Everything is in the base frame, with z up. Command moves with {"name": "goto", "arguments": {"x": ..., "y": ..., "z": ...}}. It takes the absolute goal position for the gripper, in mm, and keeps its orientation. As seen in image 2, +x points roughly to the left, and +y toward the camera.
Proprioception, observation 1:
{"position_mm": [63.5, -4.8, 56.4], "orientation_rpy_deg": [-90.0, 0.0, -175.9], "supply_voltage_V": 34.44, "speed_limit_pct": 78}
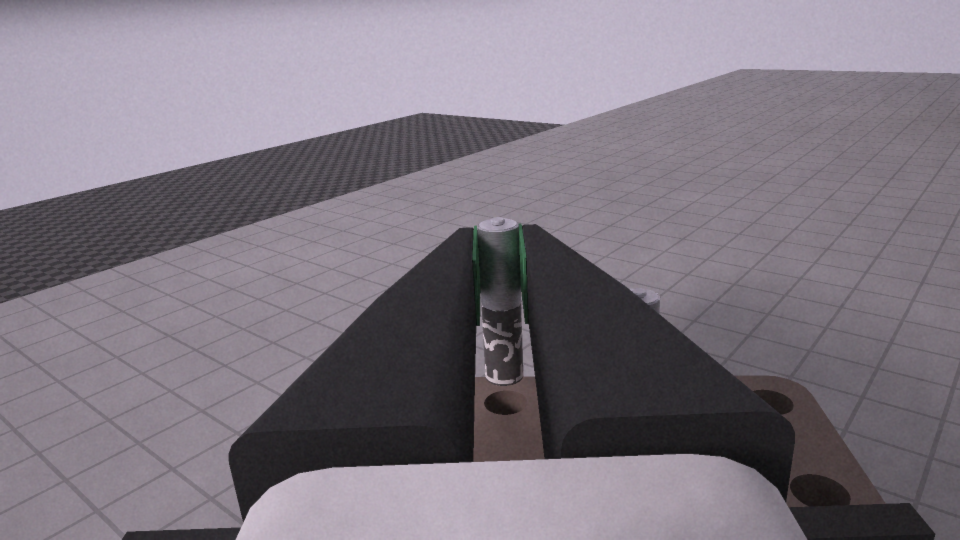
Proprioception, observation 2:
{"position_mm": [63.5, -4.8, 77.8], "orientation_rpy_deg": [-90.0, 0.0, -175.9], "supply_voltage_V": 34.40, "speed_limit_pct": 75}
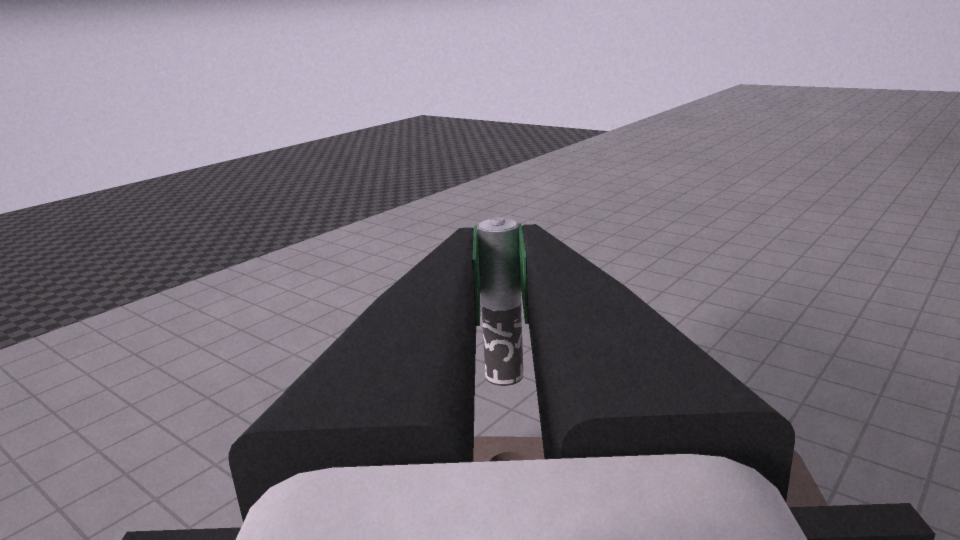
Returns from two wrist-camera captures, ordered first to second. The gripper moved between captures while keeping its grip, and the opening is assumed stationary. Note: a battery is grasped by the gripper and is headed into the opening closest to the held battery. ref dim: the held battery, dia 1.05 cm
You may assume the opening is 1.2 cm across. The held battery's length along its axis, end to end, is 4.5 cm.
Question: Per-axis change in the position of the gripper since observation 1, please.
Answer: [0.0, 0.0, 21.4]
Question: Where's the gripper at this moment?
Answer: [63.5, -4.8, 77.8]
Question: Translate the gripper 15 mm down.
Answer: {"name": "goto", "arguments": {"x": 63.5, "y": -4.8, "z": 62.8}}
